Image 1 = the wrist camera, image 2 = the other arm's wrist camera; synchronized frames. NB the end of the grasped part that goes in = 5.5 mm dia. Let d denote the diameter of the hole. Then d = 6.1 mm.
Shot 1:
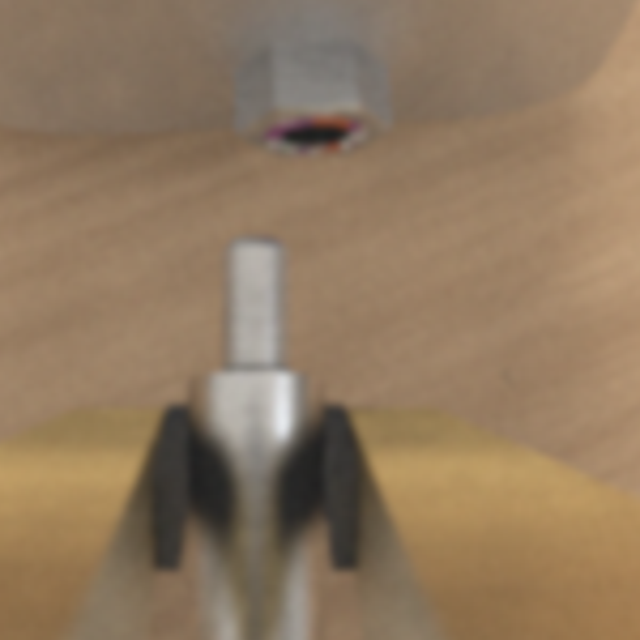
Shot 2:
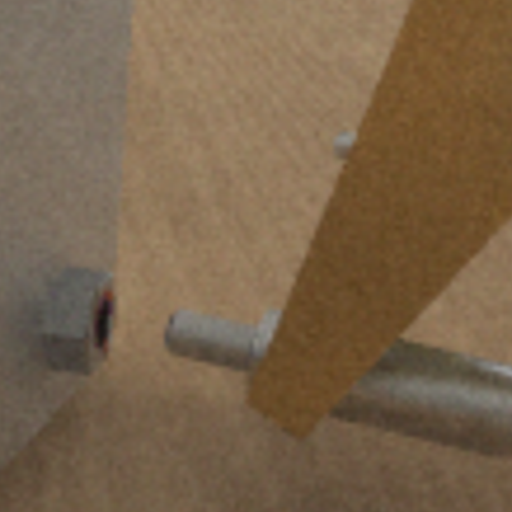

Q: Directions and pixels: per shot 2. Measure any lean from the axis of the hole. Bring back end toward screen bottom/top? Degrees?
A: Toward screen top, 5.2°

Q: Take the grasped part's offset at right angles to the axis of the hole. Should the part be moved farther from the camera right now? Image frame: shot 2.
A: Yes
